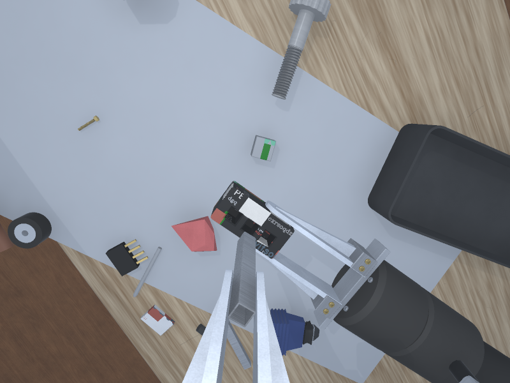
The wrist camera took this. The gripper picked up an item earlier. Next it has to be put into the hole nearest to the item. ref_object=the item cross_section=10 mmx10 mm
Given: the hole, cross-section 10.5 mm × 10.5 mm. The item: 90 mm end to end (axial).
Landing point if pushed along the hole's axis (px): [246, 227]
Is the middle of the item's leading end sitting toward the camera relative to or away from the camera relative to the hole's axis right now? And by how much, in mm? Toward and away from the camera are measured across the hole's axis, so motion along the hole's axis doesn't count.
0 mm
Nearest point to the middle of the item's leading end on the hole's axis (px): [251, 240]
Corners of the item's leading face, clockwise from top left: [244, 231], [255, 238], [248, 248], [237, 241]
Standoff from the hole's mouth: 28 mm
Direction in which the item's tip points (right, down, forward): [0.00, -0.25, 0.97]
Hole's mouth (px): [250, 227]
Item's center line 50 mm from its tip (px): [244, 273]
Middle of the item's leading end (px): [246, 240]
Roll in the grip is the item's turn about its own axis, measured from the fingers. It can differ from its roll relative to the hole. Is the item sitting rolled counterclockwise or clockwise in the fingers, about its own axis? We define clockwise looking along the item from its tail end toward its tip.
Clockwise
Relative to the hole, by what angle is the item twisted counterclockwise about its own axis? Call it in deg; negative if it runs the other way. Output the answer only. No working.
2.8
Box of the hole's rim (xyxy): [241, 219, 259, 236]
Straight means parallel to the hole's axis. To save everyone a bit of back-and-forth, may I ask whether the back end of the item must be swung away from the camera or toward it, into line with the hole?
Toward
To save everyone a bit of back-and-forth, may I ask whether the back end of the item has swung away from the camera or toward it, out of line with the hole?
Away
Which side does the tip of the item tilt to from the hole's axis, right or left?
Right
